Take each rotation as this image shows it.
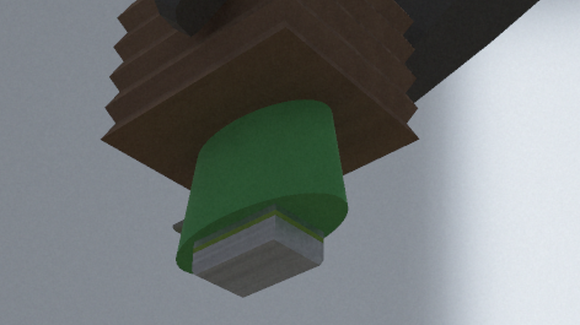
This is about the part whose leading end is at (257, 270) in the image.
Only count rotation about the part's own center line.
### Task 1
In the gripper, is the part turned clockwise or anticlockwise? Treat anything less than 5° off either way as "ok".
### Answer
Anticlockwise
